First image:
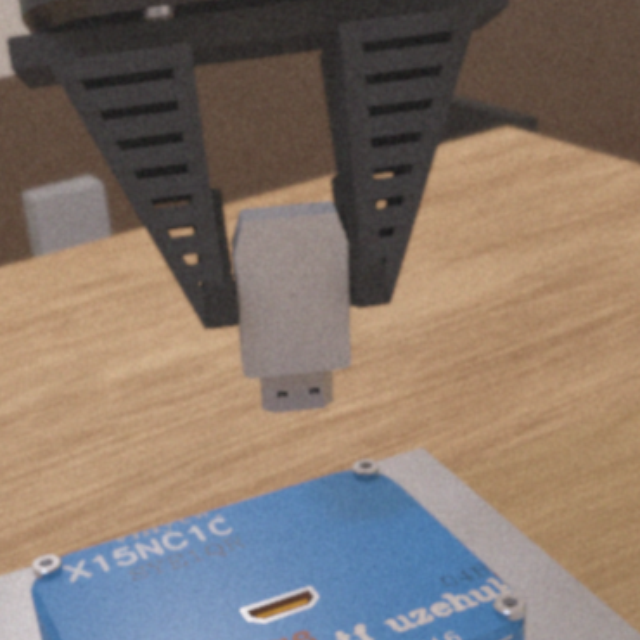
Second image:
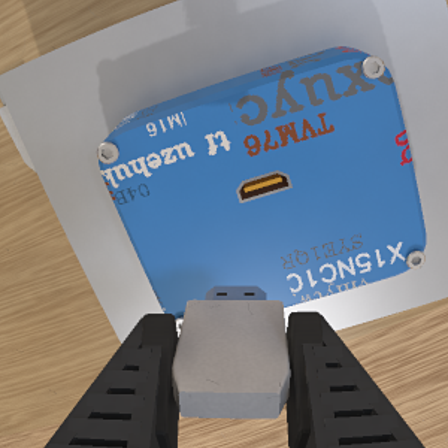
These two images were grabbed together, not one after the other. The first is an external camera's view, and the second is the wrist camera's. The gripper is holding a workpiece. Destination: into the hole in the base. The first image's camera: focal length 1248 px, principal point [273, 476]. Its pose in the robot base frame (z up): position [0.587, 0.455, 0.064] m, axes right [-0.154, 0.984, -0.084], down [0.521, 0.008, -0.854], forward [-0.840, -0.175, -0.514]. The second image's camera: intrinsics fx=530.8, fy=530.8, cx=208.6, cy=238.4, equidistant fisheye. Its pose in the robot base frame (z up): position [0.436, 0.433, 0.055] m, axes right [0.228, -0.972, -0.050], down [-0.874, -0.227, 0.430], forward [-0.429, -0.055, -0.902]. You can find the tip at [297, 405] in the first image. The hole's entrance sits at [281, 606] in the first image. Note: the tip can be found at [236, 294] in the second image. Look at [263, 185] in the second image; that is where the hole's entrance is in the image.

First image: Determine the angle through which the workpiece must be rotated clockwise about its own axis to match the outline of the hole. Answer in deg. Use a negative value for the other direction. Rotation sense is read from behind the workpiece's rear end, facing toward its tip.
-17.6
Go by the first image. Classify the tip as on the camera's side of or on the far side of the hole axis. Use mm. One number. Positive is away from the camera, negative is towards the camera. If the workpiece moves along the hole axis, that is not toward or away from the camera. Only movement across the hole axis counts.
13.4
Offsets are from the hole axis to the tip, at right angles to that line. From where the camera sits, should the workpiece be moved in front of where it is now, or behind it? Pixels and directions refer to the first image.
in front
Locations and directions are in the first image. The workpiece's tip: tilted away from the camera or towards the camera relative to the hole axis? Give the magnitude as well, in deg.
3.7° away
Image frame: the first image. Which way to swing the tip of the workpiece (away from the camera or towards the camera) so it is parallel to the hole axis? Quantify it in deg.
3.7° towards
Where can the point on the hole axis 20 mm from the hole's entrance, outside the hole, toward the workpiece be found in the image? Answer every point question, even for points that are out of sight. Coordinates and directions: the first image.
[273, 523]
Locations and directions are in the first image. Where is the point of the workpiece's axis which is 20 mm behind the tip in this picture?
[293, 314]
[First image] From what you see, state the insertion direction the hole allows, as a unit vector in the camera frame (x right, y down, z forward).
[0.08, 0.85, 0.51]
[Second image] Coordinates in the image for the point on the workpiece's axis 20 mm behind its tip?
[233, 340]
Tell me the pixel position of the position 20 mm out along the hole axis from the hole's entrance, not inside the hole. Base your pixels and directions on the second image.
[266, 212]
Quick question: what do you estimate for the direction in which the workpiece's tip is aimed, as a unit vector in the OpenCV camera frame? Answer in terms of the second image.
[0.07, -0.37, 0.93]
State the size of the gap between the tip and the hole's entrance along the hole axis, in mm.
38.4
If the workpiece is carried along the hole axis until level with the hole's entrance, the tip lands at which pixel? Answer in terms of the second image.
[236, 226]
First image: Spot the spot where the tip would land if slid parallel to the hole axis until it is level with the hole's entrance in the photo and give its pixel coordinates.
[311, 565]
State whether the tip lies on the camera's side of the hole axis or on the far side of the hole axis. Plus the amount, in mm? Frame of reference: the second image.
12.4 mm to the far side
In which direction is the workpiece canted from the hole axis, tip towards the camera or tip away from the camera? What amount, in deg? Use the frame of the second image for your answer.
3.9° away
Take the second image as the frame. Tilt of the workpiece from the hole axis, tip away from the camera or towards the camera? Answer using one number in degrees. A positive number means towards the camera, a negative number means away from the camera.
-3.9
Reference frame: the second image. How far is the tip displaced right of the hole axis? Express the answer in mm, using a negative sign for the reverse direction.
-8.4
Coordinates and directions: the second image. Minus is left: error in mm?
-8.4 mm
